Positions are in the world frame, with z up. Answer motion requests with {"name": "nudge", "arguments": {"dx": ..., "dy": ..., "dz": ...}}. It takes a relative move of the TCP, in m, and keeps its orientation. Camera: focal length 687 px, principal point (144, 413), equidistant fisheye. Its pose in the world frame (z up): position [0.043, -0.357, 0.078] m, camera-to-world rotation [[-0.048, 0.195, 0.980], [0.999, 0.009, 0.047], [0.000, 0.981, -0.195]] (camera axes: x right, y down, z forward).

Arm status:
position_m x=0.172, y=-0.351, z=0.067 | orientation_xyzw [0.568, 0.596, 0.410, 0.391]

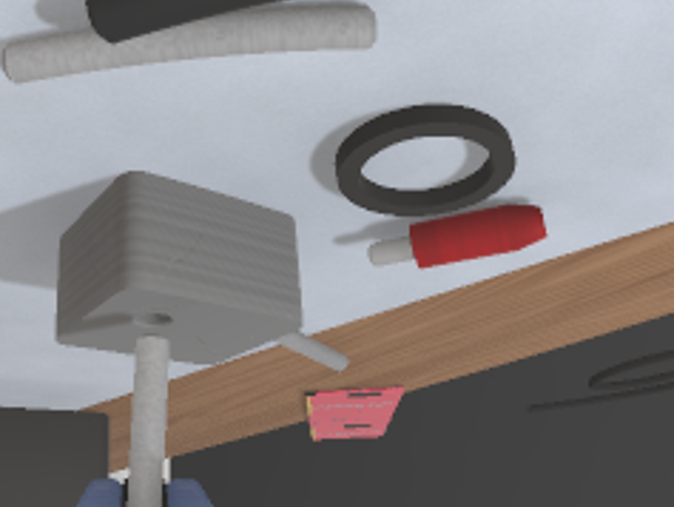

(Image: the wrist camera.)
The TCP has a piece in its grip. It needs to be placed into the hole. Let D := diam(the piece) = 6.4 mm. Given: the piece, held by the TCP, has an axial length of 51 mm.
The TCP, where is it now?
x=0.172, y=-0.351, z=0.067
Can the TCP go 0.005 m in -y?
{"name": "nudge", "arguments": {"dx": 0.000, "dy": -0.005, "dz": 0.000}}
